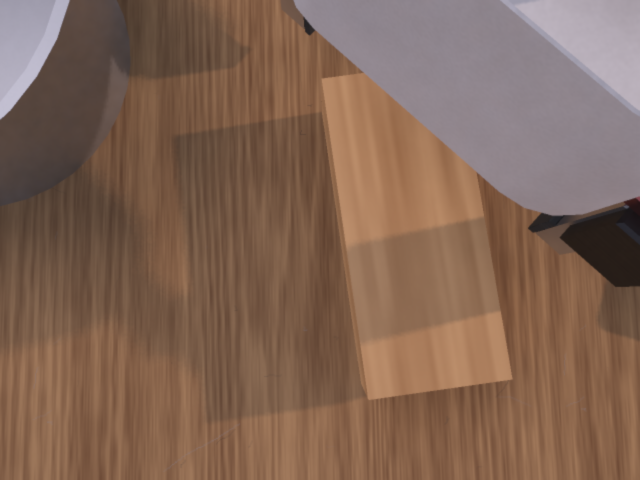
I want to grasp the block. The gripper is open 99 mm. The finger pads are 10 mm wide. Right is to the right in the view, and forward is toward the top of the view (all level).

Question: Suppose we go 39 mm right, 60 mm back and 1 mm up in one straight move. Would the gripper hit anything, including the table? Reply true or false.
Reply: true
